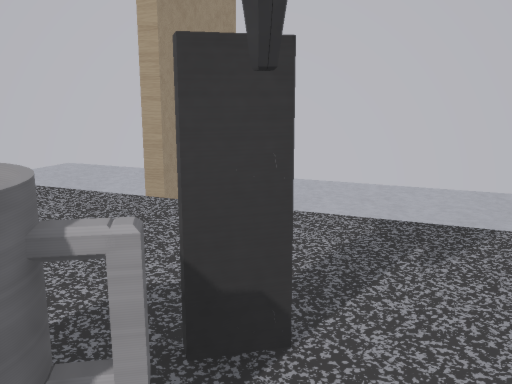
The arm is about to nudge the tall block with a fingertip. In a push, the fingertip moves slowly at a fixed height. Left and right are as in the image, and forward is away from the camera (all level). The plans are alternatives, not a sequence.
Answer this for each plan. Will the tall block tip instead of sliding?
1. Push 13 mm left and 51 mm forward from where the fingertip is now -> Yes
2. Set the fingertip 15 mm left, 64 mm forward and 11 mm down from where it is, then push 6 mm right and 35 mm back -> Yes
